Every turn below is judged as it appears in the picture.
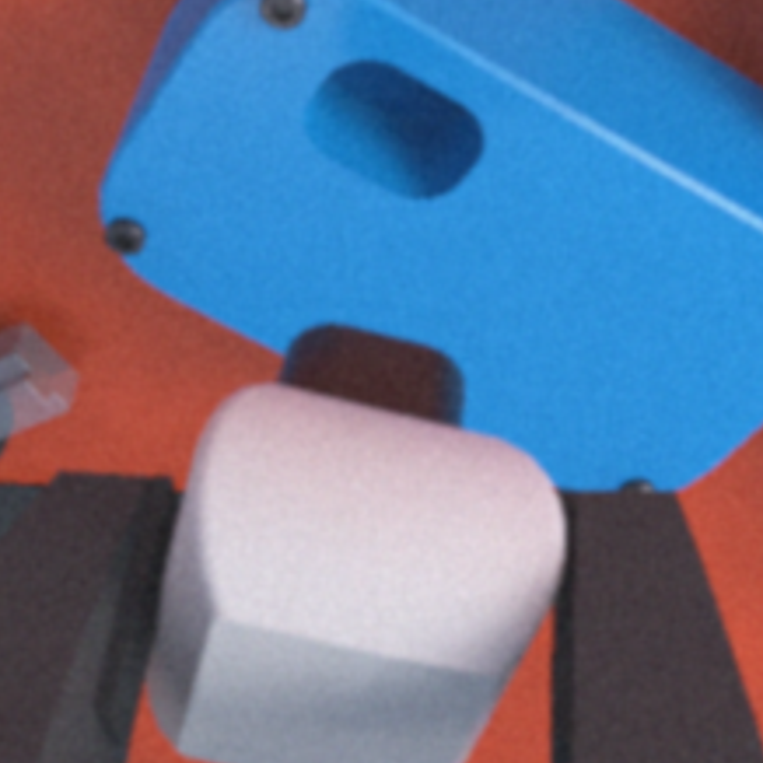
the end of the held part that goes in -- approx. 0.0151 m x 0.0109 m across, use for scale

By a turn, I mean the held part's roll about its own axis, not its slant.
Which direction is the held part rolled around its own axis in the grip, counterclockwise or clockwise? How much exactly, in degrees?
19 deg clockwise

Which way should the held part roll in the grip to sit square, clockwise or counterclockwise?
Counterclockwise
